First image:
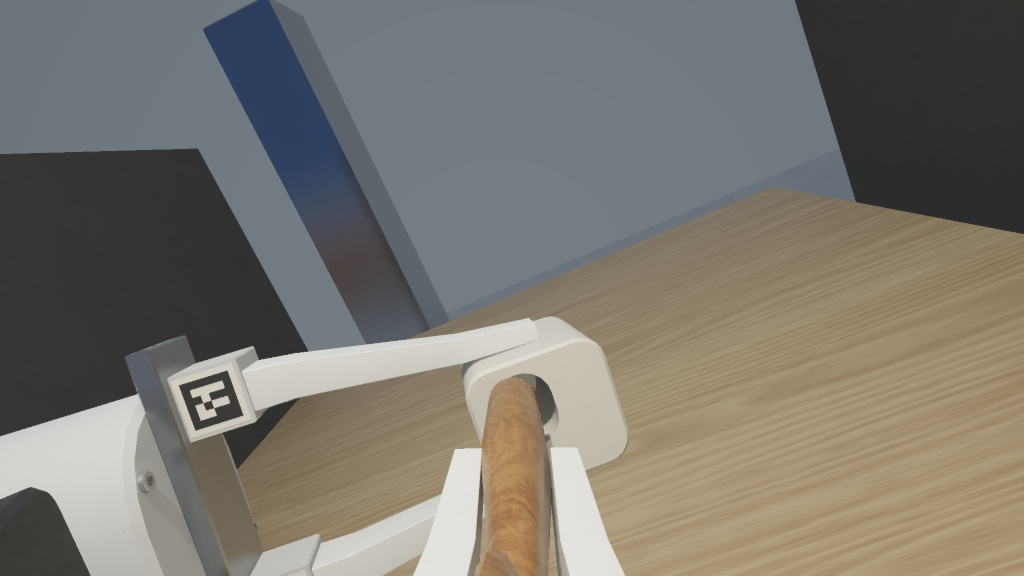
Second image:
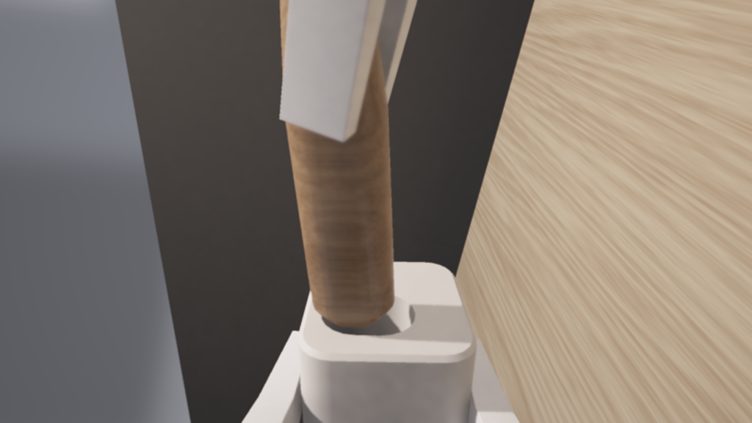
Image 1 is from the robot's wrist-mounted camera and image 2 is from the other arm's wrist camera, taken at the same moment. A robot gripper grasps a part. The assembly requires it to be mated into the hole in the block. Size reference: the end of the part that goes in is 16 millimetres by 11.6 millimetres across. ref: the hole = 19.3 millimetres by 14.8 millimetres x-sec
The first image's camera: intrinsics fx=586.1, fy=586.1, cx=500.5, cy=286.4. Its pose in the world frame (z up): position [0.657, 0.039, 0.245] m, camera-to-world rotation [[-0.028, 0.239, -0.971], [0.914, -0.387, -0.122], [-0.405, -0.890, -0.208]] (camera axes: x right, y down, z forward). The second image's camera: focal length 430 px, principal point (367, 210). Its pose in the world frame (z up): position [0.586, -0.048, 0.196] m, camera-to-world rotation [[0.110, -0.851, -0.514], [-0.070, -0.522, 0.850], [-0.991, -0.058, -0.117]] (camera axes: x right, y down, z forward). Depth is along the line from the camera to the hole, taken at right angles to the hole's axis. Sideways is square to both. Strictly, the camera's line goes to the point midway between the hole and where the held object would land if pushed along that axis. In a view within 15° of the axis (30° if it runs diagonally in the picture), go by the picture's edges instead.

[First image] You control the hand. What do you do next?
Tilt the part's back end 6 degrees right and 4 degrees farther from the camera, pivoting on its leading end. Twist it 5 degrees counterclockwise, as seen from its back end. Move the part 0.0020 m right and 0.0028 m farther from the camera. Then guide it straight in.
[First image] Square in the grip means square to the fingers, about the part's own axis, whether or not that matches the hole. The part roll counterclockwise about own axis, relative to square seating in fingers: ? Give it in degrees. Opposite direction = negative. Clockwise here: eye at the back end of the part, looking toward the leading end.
12
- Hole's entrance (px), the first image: (526, 411)
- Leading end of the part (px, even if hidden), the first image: (515, 405)
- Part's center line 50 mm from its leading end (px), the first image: (516, 487)
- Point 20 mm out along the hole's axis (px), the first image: (540, 438)
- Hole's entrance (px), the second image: (368, 312)
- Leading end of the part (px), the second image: (355, 315)
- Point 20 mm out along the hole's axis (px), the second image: (368, 222)
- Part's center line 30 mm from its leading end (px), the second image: (342, 175)
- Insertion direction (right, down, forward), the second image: [-0.01, 0.93, 0.36]
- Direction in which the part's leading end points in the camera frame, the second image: [0.06, 0.89, 0.46]
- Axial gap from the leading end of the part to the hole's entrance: 0.0010 m
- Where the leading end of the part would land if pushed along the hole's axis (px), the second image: (355, 319)
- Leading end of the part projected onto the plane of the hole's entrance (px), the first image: (514, 404)
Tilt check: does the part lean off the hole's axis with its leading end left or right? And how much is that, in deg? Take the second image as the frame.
Right, 4 degrees
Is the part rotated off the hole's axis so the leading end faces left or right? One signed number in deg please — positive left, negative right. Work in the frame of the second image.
-4
